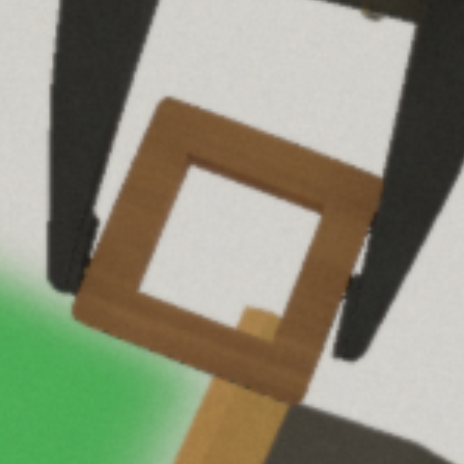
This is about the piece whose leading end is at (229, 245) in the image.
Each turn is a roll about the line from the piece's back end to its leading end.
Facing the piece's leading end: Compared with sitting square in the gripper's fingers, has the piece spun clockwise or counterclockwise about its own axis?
clockwise
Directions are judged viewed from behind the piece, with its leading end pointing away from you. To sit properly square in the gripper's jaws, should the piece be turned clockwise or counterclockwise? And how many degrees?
clockwise, 8 degrees
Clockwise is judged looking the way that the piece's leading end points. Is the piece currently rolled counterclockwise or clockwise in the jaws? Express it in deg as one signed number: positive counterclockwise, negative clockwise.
+8
